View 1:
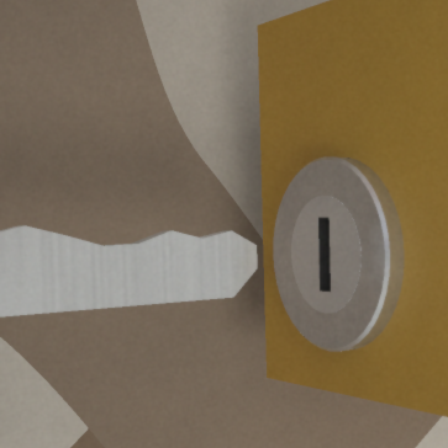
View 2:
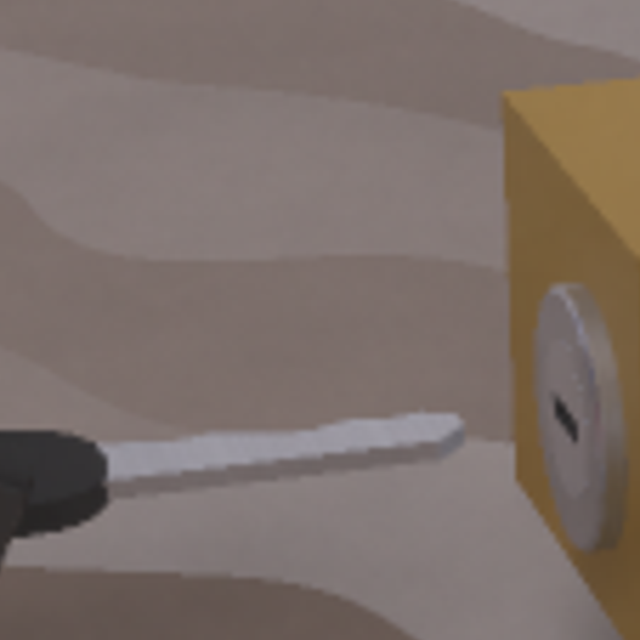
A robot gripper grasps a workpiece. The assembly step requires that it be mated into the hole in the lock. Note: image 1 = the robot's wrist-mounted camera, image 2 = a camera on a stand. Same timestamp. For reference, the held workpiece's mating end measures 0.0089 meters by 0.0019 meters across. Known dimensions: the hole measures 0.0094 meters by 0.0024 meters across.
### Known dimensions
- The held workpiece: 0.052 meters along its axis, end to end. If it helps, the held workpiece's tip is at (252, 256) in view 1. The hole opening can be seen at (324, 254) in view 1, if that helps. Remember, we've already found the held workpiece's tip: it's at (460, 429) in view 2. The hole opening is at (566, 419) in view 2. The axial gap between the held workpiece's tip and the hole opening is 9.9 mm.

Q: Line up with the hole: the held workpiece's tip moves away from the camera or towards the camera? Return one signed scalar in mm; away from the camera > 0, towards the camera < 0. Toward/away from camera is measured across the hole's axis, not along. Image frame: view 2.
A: 0.0
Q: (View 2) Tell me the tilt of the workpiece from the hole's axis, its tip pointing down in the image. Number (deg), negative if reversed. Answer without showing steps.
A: -0.2
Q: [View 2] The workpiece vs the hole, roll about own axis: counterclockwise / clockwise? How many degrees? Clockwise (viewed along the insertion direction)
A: 0.0°
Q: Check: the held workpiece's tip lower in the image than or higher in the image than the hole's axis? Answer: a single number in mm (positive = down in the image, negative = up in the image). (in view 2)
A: -0.2
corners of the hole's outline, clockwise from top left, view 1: (318, 217), (329, 217), (331, 292), (319, 291)
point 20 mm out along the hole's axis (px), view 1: (164, 260)
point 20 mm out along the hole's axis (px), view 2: (353, 444)
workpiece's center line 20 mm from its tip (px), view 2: (246, 455)
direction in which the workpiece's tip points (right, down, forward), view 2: [0.98, -0.10, 0.18]
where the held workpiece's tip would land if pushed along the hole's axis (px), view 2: (566, 417)
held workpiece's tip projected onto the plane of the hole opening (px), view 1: (325, 253)
